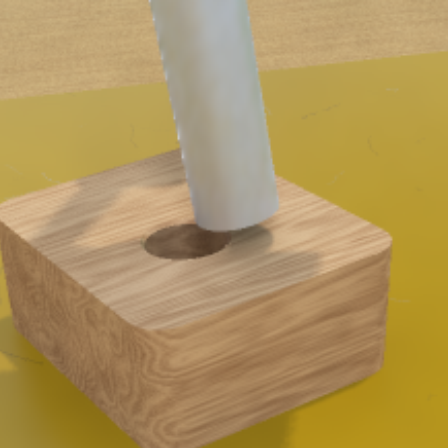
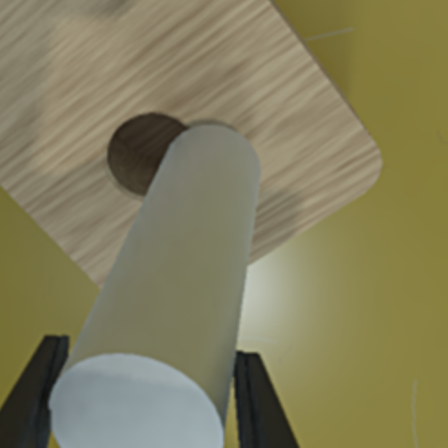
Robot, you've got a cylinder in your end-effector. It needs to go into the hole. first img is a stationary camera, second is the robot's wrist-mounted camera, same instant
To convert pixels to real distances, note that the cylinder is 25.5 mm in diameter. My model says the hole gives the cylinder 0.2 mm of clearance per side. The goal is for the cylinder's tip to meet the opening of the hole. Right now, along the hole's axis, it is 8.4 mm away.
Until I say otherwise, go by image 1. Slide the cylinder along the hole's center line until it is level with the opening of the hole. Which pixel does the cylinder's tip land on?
[237, 237]

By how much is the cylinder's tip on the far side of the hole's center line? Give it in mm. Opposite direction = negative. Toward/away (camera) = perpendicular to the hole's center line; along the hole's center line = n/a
-1.5

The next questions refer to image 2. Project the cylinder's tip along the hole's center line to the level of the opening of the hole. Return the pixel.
[210, 157]

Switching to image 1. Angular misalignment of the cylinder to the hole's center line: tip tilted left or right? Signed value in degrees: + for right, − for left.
8

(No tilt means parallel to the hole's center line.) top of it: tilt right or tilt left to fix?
right

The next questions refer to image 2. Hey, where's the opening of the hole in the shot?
[152, 158]

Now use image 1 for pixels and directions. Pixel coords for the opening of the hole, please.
[185, 238]

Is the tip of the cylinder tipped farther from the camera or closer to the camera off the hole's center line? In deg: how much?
closer, 2°

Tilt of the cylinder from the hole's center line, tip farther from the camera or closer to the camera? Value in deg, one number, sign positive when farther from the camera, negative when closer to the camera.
-2

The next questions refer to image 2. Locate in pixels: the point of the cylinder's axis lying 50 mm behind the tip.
[182, 268]

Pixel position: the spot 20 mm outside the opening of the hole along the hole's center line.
[148, 189]

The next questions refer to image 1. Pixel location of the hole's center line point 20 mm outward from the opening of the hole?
[181, 176]

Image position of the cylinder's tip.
[237, 212]

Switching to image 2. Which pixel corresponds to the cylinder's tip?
[211, 170]

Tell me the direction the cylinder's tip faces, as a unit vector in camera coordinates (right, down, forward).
[0.22, -0.38, 0.90]

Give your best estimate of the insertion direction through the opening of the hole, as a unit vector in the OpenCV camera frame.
[0.08, -0.40, 0.91]

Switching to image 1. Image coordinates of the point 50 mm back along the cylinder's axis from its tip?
[205, 41]

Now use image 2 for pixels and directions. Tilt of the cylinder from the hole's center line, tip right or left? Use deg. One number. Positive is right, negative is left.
9

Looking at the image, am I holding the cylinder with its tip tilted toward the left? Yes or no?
No
